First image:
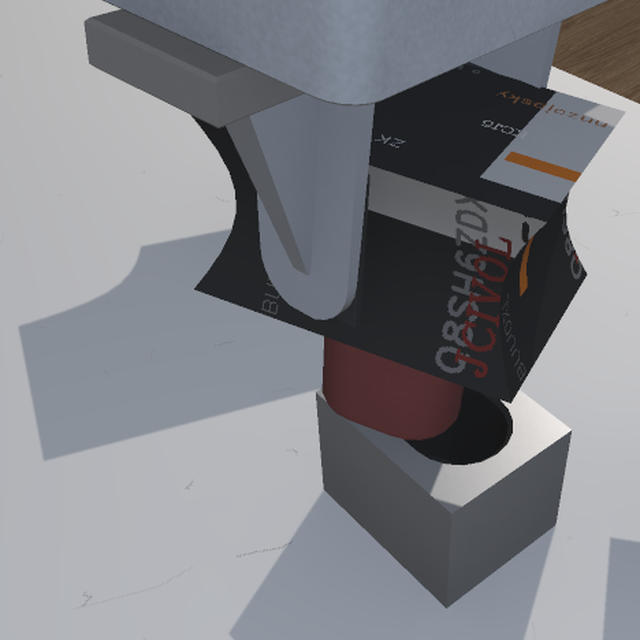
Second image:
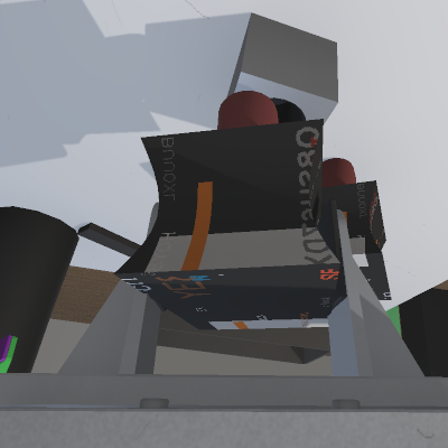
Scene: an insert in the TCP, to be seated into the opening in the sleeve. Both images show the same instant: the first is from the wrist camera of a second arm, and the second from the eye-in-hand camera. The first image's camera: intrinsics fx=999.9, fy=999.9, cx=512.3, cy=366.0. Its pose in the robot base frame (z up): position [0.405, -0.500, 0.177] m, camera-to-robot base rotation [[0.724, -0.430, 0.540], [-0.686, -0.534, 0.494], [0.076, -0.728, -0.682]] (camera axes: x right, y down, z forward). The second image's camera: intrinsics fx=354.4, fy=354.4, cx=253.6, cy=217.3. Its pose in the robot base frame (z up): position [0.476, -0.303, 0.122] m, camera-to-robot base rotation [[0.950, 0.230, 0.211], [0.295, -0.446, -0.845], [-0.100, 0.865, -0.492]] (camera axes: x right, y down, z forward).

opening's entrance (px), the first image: (443, 410)
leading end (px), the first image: (390, 401)
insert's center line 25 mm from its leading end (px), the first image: (400, 299)
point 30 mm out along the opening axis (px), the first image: (447, 296)
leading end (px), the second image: (250, 121)
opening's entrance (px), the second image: (269, 131)
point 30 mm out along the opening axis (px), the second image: (262, 201)
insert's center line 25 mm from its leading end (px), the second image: (249, 183)
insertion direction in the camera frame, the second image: [0.10, -0.87, 0.49]
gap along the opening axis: 3.9 mm
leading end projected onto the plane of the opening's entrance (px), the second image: (251, 112)
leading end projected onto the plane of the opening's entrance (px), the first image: (390, 414)
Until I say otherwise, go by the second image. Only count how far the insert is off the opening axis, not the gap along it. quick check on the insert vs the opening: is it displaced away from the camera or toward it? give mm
toward the camera, 7.7 mm
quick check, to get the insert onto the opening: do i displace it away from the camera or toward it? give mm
away from the camera, 7.7 mm
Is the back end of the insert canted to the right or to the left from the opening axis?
right
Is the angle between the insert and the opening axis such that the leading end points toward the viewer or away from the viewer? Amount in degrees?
1° toward
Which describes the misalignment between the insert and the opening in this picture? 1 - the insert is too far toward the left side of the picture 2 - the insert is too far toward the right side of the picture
1
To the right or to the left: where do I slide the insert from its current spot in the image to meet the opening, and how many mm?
To the right, 7.3 mm
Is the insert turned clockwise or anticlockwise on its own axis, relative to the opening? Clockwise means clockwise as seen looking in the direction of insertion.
anticlockwise
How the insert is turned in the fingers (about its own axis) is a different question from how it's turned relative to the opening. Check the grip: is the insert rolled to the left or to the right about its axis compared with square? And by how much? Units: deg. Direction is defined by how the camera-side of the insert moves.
13° left
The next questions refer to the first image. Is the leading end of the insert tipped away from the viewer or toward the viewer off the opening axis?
toward
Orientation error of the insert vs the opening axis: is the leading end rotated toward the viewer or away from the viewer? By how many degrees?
4° toward
